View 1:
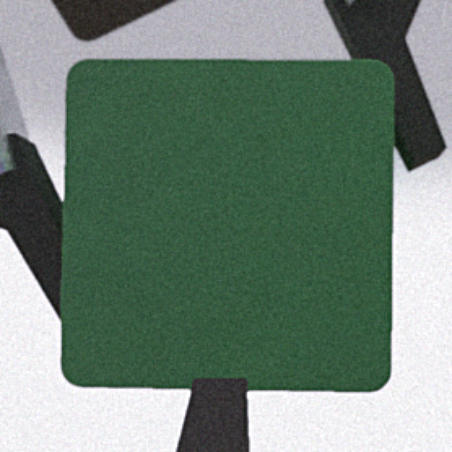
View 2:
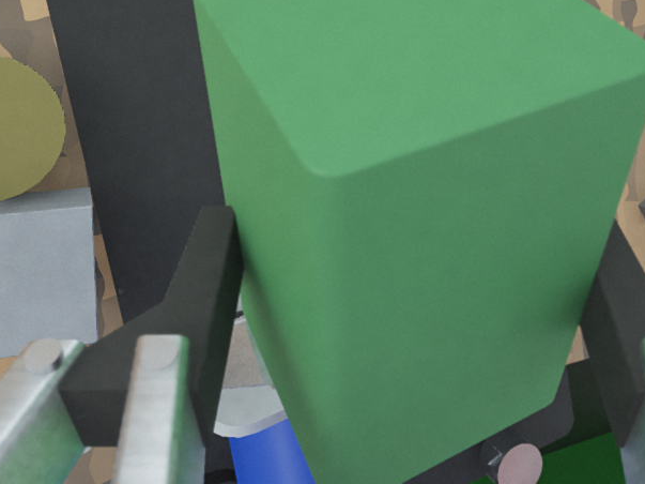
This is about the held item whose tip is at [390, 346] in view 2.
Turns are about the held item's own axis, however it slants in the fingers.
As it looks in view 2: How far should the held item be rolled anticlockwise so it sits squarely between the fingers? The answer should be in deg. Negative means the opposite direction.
-27

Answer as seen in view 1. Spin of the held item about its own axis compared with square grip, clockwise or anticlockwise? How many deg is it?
Clockwise, 27°

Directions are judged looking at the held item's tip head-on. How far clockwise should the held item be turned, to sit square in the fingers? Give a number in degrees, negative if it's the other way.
-27

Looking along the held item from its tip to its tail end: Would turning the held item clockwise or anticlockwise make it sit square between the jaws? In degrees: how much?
Anticlockwise, 27°
